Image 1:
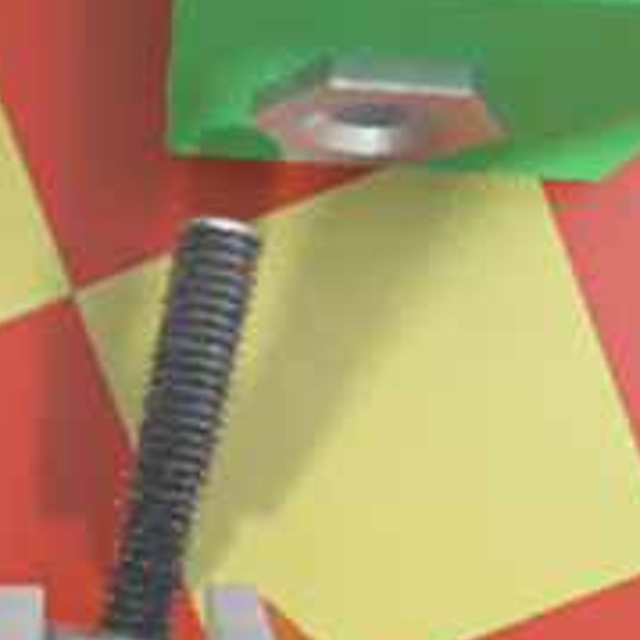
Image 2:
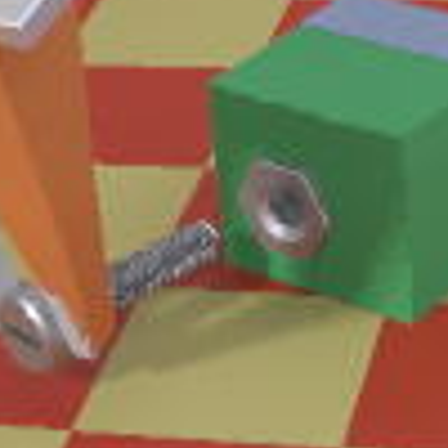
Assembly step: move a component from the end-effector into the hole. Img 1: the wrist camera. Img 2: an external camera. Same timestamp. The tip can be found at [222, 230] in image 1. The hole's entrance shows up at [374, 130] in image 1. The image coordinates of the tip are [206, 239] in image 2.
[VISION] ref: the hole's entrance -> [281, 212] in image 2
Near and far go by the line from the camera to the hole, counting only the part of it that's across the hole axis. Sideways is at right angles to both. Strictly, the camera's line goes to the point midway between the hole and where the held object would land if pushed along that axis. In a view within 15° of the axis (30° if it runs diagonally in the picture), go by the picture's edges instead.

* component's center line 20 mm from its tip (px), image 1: [183, 410]
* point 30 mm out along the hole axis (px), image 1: [351, 422]
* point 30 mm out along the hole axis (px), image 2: [195, 272]
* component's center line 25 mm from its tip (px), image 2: [122, 283]
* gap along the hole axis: 9.6 mm
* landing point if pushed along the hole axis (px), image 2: [233, 220]
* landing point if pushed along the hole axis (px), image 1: [229, 141]
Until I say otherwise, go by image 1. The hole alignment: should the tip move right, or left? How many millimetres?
15.2 mm right
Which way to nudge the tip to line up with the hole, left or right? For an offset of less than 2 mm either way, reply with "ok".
right
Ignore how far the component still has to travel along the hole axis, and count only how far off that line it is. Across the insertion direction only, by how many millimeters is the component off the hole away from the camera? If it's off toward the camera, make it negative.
+4.5 mm
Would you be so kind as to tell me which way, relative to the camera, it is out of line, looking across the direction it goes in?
Away from the camera
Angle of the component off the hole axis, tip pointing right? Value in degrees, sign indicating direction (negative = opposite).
8
